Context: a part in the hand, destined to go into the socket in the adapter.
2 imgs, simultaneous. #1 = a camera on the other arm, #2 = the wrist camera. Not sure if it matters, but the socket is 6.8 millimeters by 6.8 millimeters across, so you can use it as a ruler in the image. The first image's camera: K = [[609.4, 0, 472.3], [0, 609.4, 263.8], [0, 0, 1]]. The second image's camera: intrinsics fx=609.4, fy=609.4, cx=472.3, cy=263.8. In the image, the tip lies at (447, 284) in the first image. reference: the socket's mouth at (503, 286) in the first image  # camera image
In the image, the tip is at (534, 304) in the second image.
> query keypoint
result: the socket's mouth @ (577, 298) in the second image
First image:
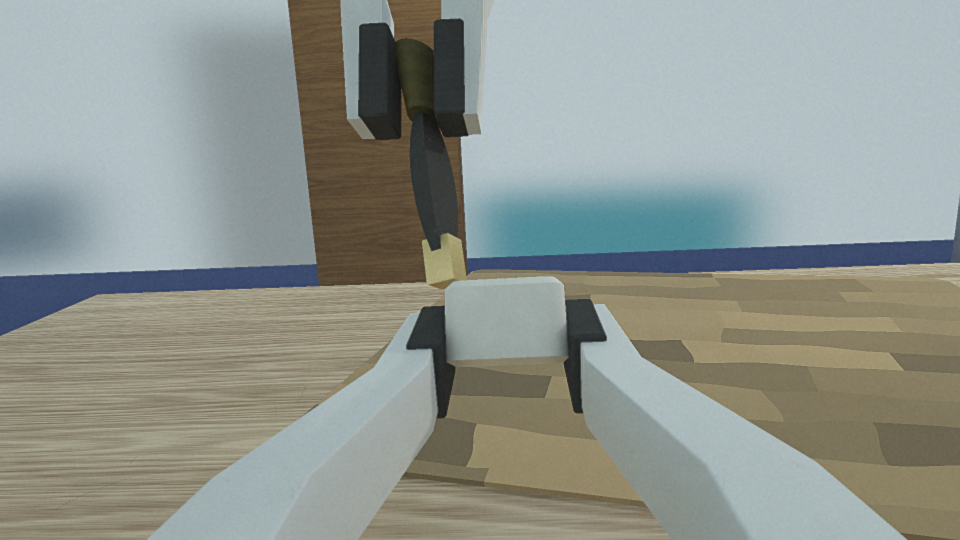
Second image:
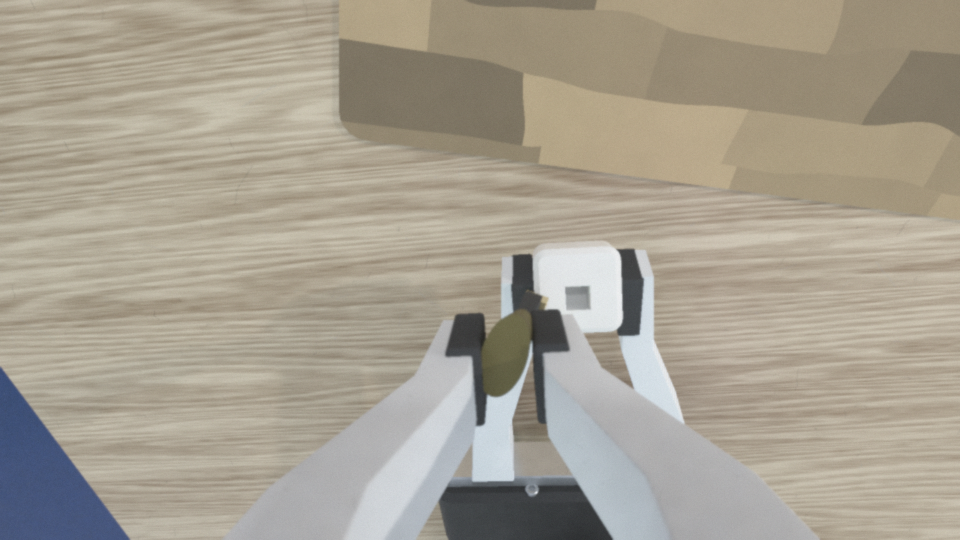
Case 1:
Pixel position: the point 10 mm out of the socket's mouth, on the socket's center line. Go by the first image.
(501, 241)
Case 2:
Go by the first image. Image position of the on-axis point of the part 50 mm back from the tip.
(421, 82)
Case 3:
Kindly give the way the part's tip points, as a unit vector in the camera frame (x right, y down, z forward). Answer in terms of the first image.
[0.14, 0.95, -0.27]
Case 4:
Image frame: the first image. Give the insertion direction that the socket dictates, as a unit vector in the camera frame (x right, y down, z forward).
[0.03, 0.97, -0.22]
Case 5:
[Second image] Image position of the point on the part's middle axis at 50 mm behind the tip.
(509, 347)
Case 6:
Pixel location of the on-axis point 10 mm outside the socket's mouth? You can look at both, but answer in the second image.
(580, 306)
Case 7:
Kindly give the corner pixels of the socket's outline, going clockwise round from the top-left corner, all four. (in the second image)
(565, 287), (589, 286), (590, 309), (566, 310)
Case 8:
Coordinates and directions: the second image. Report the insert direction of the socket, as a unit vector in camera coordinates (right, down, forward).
[0.09, -0.15, 0.98]
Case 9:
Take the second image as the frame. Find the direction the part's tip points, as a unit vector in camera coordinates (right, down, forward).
[0.20, -0.11, 0.97]
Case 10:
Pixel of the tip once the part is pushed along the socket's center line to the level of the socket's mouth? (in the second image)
(534, 303)
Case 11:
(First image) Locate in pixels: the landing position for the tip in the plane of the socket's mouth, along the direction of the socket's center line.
(447, 288)
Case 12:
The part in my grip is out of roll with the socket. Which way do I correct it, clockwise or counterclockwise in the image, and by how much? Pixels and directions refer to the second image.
Counterclockwise, by 21°.
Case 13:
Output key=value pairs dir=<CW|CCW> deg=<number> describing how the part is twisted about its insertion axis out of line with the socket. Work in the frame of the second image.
dir=CW deg=21
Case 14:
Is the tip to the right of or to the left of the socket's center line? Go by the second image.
Left
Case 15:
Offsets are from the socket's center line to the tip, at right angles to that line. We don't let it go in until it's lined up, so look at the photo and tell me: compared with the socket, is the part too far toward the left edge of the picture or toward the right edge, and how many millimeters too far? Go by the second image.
Toward the left edge, 12.0 mm
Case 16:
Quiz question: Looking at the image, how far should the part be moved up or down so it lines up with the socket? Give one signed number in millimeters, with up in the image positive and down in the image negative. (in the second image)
+1.7 mm
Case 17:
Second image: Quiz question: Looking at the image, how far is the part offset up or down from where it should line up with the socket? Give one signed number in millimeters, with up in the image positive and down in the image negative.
-1.7 mm
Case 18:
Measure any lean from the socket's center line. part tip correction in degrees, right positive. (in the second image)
-6
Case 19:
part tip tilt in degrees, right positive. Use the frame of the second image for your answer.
6
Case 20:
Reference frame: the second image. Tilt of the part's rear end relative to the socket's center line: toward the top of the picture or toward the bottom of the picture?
Up
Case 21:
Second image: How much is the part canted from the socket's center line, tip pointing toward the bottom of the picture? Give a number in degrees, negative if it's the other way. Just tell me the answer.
+2
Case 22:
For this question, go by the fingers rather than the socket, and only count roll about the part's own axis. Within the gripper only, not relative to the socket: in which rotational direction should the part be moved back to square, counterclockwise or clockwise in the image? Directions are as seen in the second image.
Counterclockwise
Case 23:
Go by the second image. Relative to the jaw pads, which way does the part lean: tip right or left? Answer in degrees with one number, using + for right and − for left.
+8
